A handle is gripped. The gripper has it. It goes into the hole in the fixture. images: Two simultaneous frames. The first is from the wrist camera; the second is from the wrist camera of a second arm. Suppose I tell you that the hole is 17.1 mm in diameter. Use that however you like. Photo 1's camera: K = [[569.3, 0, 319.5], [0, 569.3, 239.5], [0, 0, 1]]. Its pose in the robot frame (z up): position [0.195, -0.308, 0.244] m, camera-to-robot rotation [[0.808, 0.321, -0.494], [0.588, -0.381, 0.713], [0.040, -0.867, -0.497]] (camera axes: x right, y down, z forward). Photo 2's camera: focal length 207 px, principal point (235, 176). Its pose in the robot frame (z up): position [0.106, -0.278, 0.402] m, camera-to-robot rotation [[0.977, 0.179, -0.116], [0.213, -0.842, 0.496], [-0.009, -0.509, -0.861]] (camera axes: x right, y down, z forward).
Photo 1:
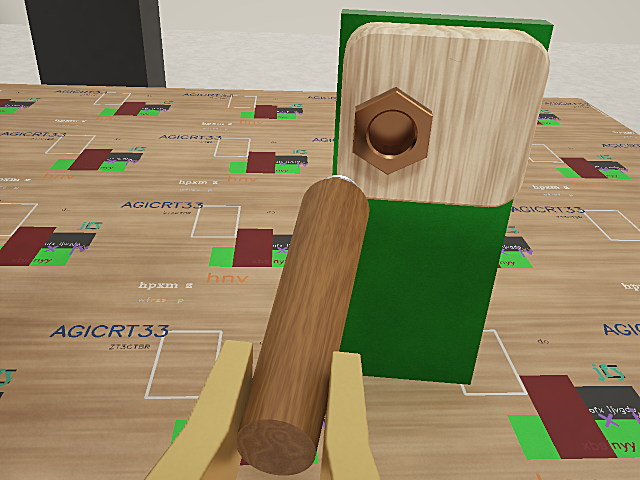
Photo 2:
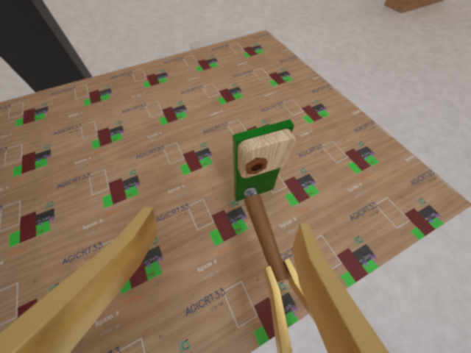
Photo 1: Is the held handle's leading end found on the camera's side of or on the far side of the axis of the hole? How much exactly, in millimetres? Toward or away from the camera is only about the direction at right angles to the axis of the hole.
14.6 mm to the far side
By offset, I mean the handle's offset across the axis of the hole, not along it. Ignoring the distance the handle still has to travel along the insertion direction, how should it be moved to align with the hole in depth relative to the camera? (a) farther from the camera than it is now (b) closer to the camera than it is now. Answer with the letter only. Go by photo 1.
b
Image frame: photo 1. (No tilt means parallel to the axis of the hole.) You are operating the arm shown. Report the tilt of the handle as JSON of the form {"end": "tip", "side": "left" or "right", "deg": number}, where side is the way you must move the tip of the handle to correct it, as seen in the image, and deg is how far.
{"end": "tip", "side": "left", "deg": 3}
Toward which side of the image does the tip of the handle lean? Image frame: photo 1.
Right
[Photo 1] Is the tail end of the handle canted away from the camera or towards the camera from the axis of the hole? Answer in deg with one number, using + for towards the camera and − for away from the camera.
-1
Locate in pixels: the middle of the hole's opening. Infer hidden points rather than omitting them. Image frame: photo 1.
(391, 134)
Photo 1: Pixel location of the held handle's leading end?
(338, 194)
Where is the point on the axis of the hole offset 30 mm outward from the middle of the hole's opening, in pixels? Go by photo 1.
(394, 165)
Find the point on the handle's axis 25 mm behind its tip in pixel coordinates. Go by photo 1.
(330, 228)
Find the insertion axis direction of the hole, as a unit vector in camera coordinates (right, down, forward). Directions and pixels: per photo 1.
[0.08, -0.49, 0.87]
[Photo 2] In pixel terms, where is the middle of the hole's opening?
(257, 168)
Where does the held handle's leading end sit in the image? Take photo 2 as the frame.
(249, 191)
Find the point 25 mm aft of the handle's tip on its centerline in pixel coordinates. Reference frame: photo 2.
(255, 208)
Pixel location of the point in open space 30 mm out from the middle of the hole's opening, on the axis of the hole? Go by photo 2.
(266, 187)
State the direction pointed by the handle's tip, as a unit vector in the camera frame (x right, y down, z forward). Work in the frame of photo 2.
[-0.27, -0.83, 0.48]
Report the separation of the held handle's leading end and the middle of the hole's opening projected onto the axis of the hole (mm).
21.1
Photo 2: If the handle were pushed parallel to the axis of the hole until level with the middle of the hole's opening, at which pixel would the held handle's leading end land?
(244, 177)
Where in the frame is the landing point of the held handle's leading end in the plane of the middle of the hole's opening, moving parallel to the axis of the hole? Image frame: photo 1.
(341, 171)
